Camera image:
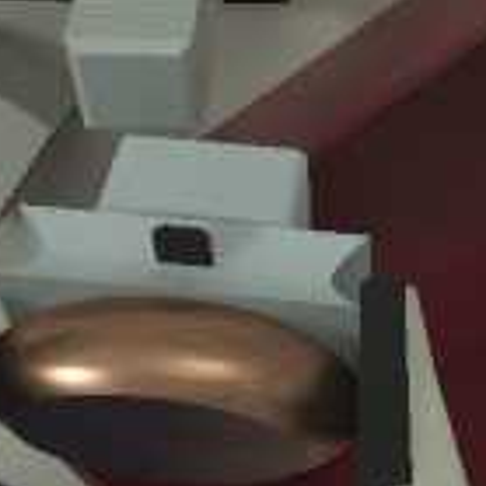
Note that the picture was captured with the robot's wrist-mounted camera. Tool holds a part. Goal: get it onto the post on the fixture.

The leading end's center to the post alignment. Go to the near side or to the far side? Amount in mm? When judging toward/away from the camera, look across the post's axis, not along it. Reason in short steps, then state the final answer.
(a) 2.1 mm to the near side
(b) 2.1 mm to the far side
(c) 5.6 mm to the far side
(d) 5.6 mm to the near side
Leading end at (221, 203), post at (134, 92)
Gap along the axis ≈ 17.0 mm
Pushed straight on, it lands at (229, 131)
Its miss has a component of 22.7 px to the far side
Scale that way ≈ 4.05 px/mm
Offset = 22.7 / 4.05 = 5.6 mm
So: d
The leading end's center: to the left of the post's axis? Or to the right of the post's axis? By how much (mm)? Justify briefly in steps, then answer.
Leading end at (221, 203), post at (134, 92)
Gap along the axis ≈ 17.0 mm
Pushed straight on, it lands at (229, 131)
Its miss has a component of 100.1 px right
Scale that way ≈ 5.85 px/mm
Offset = 100.1 / 5.85 = 17.1 mm
So: 17.1 mm right
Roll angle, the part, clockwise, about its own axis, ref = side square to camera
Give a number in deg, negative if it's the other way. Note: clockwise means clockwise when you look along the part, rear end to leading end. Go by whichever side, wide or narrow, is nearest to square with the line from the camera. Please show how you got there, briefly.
Across its leading end, its midline runs from (132, 195) to (310, 211)
Square to the camera, that would run from (132, 181) to (307, 225)
So it's rolled about 14° counterclockwise
So: -14
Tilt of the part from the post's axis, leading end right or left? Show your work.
Leading end at (221, 203)
30 mm back along its center line: (181, 354)
If it were straight, that would be at (202, 356)
The difference has a component of 21.2 px left
At about 6.79 px/mm, that's 21.2 / 6.79 = 3.1 mm
Its rear end leans asin(3.1 / 30) = 6° that way, so its leading end points right
So: Right
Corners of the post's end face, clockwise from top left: (75, 54), (179, 55), (190, 128), (92, 127)
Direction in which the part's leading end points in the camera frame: [0.09, -0.72, 0.69]
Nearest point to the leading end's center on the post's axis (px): (119, 165)
